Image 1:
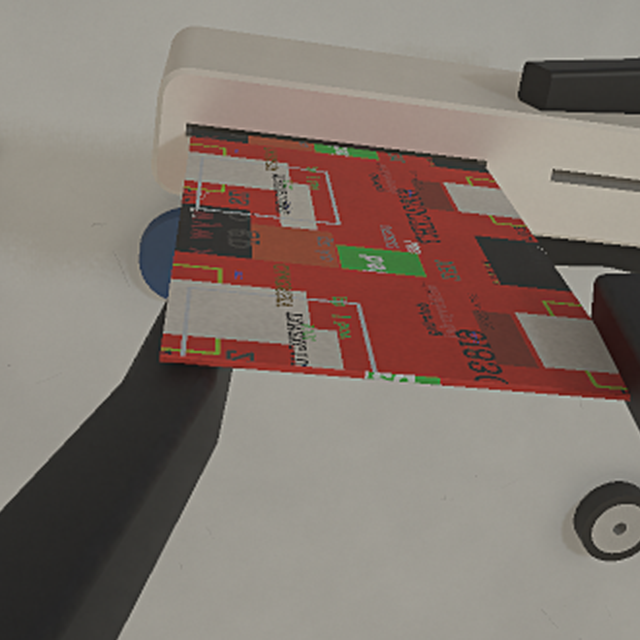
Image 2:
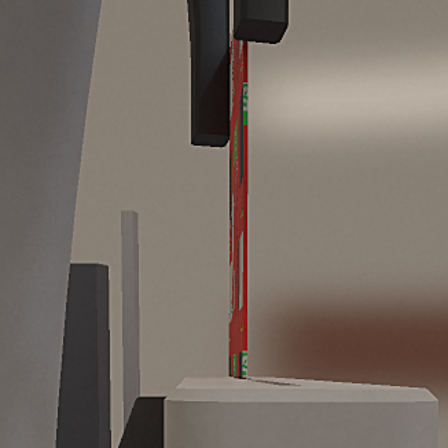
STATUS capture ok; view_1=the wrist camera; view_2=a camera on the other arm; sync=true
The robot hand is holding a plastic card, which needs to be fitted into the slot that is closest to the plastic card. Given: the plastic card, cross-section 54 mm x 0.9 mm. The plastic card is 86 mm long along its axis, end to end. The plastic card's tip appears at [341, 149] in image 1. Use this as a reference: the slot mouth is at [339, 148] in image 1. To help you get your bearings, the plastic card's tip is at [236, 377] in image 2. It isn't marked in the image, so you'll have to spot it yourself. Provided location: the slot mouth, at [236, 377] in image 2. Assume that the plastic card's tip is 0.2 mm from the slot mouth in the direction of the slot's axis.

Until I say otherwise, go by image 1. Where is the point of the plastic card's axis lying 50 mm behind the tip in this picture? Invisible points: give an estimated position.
[373, 254]
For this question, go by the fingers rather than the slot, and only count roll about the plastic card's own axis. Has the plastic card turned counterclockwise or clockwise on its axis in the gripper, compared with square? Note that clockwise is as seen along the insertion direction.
clockwise
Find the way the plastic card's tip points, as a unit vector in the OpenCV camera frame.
[-0.14, -0.37, 0.92]
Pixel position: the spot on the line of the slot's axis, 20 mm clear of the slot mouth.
[350, 184]
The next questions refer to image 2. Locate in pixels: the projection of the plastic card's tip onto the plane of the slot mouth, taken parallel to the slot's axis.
[236, 377]
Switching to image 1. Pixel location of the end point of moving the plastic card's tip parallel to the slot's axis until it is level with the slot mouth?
[341, 149]
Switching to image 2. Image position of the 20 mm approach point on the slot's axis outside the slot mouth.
[236, 290]
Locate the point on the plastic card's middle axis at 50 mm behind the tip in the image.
[237, 159]
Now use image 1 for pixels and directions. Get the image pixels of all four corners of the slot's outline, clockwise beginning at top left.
[186, 123], [487, 160], [484, 173], [184, 136]
